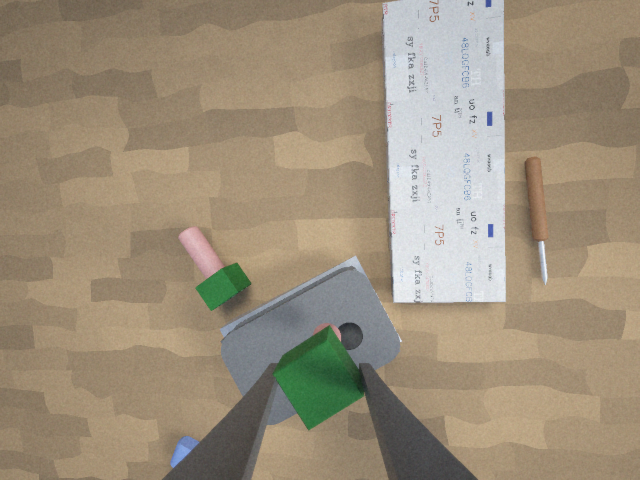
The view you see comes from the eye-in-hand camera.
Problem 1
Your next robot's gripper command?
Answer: Tilt the held part's tail end 6° right, pivoting on its tip. Move the held part 13.1 mm right and 10.4 mm away from the camera. Then guide it straight in.
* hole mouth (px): [349, 336]
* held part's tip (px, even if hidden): [326, 336]
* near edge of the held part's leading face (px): [323, 324]
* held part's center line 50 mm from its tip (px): [319, 374]
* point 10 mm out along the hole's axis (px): [351, 341]
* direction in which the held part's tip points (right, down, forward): [0.08, 0.00, 1.00]
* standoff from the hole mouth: 21.7 mm
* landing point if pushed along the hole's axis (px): [325, 326]
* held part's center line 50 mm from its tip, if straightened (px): [332, 374]
